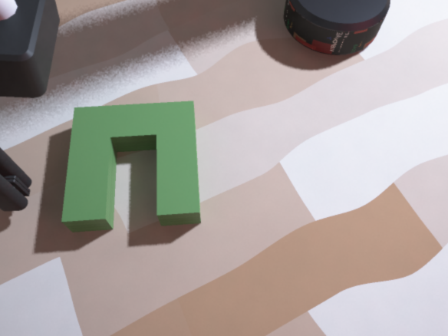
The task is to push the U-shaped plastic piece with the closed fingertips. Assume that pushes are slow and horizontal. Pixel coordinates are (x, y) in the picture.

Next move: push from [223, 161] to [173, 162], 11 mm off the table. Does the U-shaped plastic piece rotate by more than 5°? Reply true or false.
false
